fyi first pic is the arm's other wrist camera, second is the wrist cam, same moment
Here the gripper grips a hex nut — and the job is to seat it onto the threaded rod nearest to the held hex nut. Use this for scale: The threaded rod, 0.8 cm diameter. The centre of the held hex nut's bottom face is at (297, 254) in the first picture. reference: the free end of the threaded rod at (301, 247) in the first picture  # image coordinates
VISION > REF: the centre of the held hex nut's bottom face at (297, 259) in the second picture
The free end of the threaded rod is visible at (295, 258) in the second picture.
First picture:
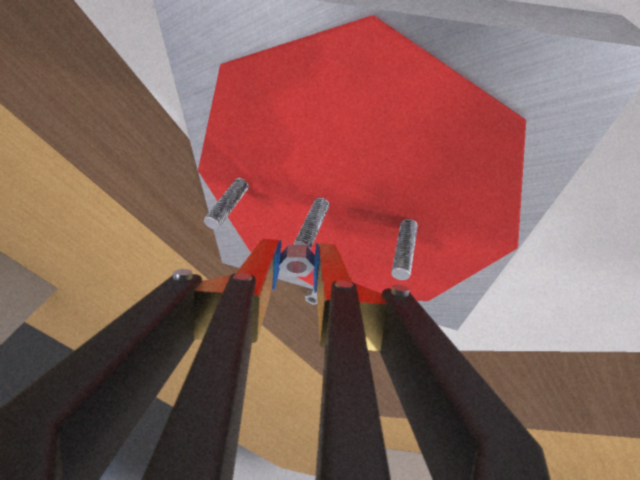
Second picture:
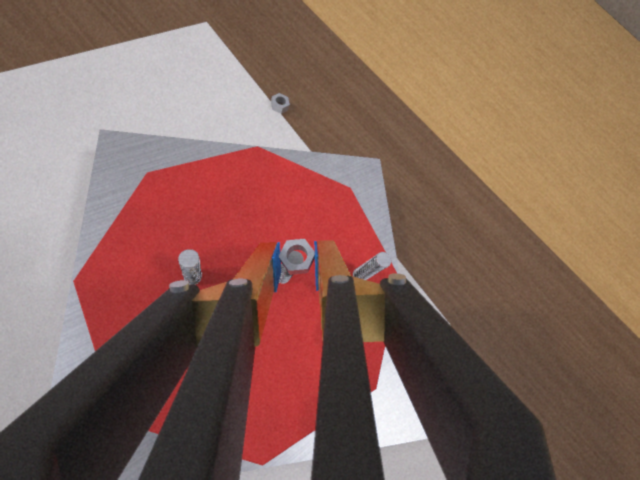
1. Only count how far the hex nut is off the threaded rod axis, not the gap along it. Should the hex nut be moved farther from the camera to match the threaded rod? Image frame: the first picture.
Yes

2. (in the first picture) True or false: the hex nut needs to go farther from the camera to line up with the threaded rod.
True

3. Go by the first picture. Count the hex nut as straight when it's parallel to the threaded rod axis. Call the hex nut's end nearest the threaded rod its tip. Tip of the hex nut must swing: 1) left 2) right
2

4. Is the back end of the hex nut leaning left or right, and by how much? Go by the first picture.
Right, 15.4°
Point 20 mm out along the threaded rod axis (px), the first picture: (284, 284)
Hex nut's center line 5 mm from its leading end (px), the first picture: (297, 263)
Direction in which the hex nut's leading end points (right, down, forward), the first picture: [0.02, -0.74, 0.67]
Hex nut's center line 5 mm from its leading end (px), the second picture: (297, 255)
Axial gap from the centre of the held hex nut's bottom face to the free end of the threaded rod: 5.3 mm
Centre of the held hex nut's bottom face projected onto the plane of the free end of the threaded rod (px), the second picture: (295, 263)
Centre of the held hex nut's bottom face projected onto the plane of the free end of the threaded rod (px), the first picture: (302, 245)
